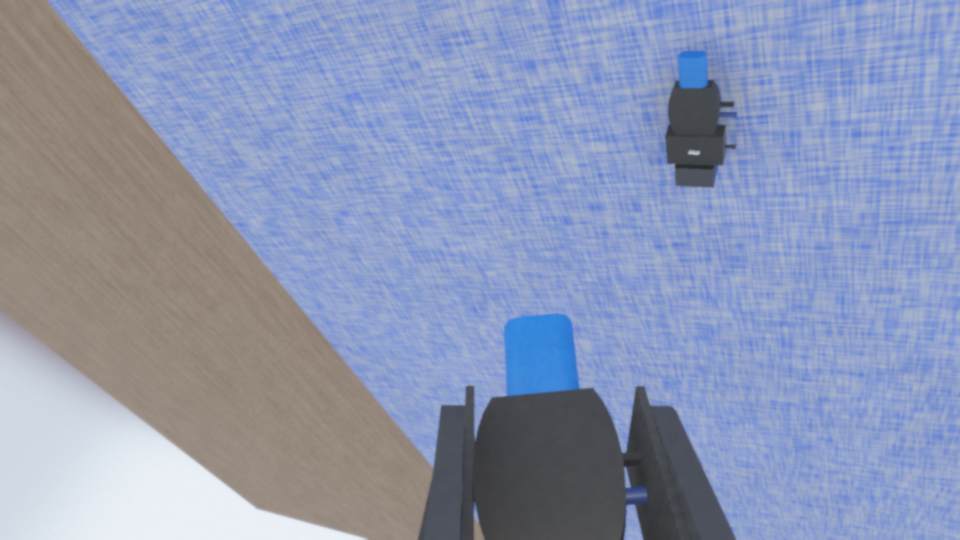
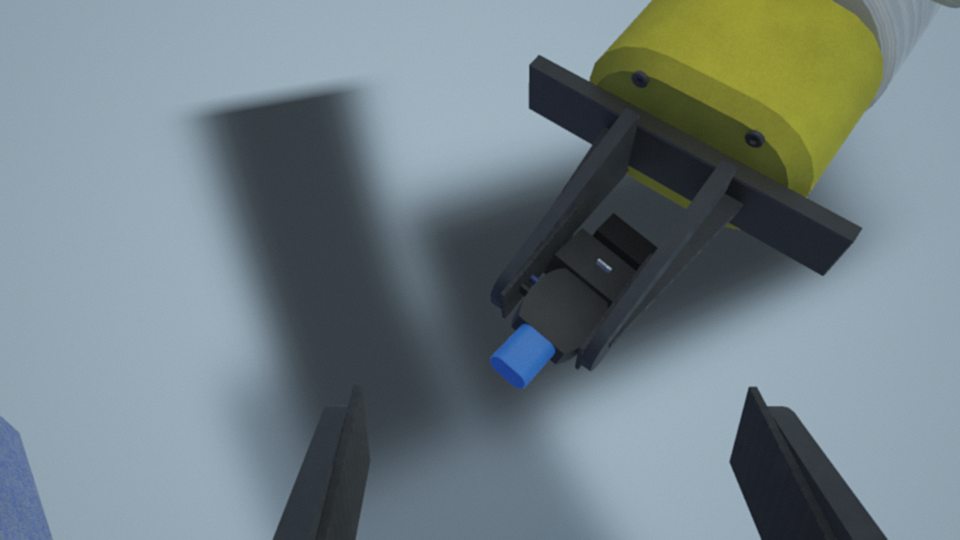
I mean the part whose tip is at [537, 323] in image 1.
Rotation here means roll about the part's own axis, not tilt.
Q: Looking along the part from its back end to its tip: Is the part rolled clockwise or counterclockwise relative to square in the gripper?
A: Counterclockwise

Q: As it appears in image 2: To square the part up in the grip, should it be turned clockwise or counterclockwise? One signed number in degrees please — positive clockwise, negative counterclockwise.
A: -10

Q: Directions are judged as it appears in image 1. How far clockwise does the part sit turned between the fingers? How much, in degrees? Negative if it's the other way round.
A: -10
